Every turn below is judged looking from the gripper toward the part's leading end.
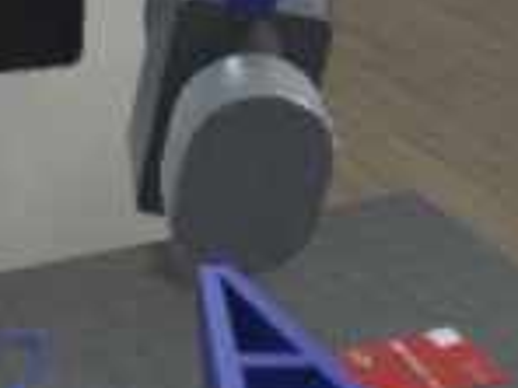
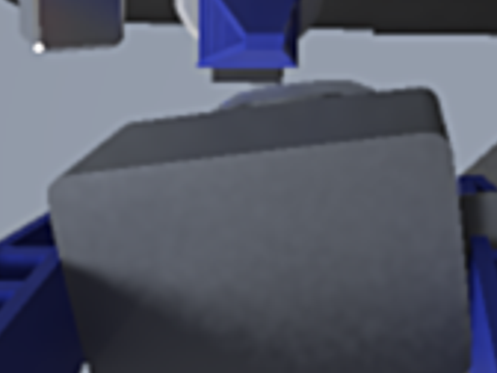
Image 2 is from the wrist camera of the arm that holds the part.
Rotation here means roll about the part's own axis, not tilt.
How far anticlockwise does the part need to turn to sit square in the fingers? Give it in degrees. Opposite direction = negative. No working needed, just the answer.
-7
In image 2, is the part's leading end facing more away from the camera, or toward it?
away
